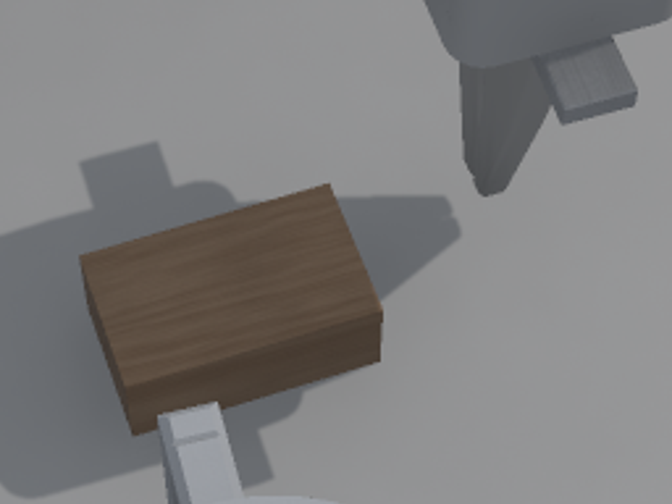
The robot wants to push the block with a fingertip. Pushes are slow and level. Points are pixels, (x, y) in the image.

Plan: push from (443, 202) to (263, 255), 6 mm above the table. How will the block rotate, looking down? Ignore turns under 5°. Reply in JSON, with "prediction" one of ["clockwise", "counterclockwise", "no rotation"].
{"prediction": "counterclockwise"}
